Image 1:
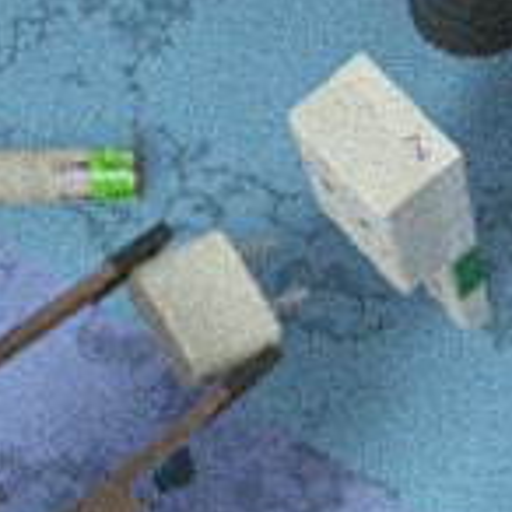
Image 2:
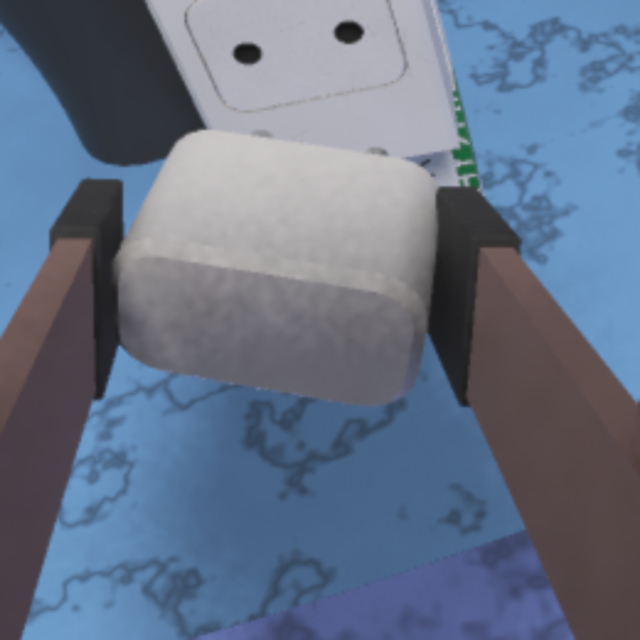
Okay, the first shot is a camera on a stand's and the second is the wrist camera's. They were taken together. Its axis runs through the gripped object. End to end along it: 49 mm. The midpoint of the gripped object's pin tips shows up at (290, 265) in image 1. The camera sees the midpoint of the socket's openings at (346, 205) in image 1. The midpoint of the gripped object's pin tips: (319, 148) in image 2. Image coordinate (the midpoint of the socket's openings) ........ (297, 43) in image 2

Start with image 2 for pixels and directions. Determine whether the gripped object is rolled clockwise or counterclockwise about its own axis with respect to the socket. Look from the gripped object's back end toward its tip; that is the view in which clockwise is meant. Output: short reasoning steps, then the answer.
Across its tip, its midline runs from (249, 137) to (389, 159)
Matched to the socket, that would run from (252, 158) to (388, 138)
So it's rolled about 19° clockwise
=> Clockwise
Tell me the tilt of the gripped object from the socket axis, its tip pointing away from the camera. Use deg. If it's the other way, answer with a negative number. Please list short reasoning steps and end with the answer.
Tip at (319, 148)
30 mm back along its center line: (287, 249)
If it were straight, that would be at (319, 293)
The difference has a component of 35.7 px towards the camera
At about 4.3 px/mm, that's 35.7 / 4.3 = 8.3 mm
Its back end leans asin(8.3 / 30) = 16° that way, so its tip points away from the camera
=> 16
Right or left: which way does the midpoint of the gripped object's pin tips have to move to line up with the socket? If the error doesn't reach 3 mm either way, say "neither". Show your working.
Tip at (319, 148), socket at (297, 43)
Gap along the axis ≈ 26.7 mm
Pushed straight in, it lands at (318, 43)
Its miss has a component of 21.2 px right
Scale that way ≈ 5.54 px/mm
Offset = 21.2 / 5.54 = 3.8 mm
=> Left
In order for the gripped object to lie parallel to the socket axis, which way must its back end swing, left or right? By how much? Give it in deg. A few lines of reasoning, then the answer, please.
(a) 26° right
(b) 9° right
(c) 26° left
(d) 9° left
Tip at (319, 148)
30 mm back along its center line: (287, 249)
If it were straight, that would be at (319, 293)
The difference has a component of 31.9 px left
At about 6.95 px/mm, that's 31.9 / 6.95 = 4.6 mm
Its back end leans asin(4.6 / 30) = 9° that way, so its tip points right
=> b
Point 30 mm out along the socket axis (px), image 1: (275, 262)
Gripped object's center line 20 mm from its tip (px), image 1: (239, 292)
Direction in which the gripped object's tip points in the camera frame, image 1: [0.76, -0.48, 0.44]
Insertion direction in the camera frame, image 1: [0.74, -0.65, 0.16]
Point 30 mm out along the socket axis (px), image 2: (295, 161)
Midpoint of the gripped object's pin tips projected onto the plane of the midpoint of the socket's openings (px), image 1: (353, 214)
